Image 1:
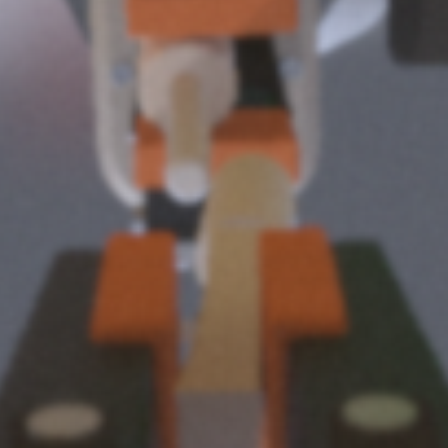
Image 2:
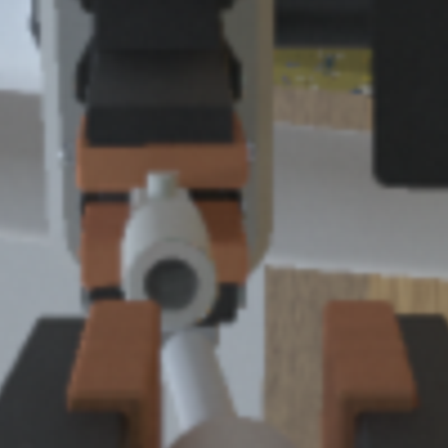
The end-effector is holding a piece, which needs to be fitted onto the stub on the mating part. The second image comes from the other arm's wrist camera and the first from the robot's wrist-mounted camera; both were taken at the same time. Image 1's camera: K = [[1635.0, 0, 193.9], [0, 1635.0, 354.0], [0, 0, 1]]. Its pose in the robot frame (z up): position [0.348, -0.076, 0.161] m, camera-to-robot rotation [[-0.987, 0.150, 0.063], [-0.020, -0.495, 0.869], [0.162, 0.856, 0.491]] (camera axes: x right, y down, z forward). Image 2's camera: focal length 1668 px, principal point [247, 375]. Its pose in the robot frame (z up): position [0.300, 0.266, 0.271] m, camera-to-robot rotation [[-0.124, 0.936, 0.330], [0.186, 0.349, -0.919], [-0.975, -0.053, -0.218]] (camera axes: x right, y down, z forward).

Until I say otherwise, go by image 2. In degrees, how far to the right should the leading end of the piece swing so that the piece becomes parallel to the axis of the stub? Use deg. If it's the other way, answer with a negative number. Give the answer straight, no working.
2
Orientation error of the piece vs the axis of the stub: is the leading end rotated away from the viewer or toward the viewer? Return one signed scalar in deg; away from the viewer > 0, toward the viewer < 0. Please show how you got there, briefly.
Leading end at [171, 284]
50 mm back along its center line: [161, 204]
If it were straight, that would be at [136, 173]
The difference has a component of 36.0 px away from the viewer
At about 7.31 px/mm, that's 36.0 / 7.31 = 4.9 mm
Its rear end leans asin(4.9 / 50) = 6° that way, so its leading end points toward the viewer
Answer: -6
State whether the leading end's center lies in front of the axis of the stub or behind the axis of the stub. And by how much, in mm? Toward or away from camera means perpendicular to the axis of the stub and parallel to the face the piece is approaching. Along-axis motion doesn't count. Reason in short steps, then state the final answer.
Image 2: leading end at [171, 284], stub at [188, 352]
Image 1: leading end at [252, 193], stub at [188, 181]
Let g be the gap along the axis, d the offset away from image 2's camera, and s the offset to the right in image 2
s ≈ 0.4 mm
In image 2 it looks 7.3 mm out along the axis: 0.35 g - 0.94 d = 7.3
In image 1 it looks 7.4 mm across the axis (right is positive): -0.97 d + 0.25 s = 7.4
Solving: g = 0.6 mm, d = -7.5 mm
Answer: in front, 7.5 mm
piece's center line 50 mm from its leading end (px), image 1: [228, 362]
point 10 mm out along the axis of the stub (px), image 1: [189, 212]
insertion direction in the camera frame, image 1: [-0.01, -0.45, 0.89]
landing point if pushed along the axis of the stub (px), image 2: [171, 286]
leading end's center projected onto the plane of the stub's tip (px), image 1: [251, 191]
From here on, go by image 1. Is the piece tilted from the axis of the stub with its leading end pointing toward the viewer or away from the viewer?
away
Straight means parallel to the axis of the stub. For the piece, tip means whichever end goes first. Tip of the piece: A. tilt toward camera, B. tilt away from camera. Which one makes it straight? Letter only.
A
